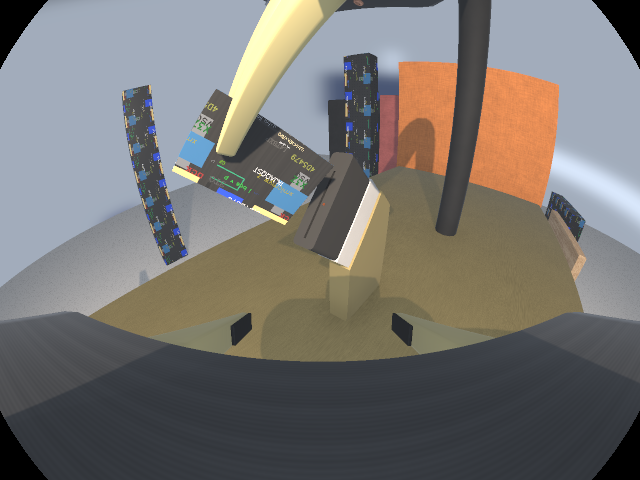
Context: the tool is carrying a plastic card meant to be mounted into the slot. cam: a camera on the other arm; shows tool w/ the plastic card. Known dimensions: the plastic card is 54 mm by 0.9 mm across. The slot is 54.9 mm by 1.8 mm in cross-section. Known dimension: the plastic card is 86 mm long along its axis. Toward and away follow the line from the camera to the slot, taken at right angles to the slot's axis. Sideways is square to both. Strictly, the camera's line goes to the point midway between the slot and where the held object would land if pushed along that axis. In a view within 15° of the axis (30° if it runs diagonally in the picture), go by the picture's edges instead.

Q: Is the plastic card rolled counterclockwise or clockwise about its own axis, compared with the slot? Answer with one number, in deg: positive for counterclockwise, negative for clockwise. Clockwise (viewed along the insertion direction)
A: -31.5

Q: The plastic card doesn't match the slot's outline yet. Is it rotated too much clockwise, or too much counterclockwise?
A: It's rotated too much clockwise.

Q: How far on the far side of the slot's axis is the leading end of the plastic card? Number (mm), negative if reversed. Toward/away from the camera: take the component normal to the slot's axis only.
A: 0.3

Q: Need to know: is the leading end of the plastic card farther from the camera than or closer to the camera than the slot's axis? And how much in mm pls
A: Farther, 0.3 mm
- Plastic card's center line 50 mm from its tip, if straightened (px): (256, 157)
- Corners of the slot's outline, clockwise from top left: (333, 171), (335, 171), (305, 237), (303, 237)
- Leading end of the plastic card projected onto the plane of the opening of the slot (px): (318, 204)
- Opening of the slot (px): (320, 203)
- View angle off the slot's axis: 39.4°
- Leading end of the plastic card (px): (307, 196)

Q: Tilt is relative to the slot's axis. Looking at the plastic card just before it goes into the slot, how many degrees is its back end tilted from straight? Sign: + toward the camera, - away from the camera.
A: -18.5°

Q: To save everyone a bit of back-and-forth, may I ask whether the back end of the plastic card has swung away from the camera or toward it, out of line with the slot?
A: Away
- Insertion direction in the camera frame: [0.49, 0.27, 0.83]
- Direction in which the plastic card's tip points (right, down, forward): [0.72, 0.35, 0.59]
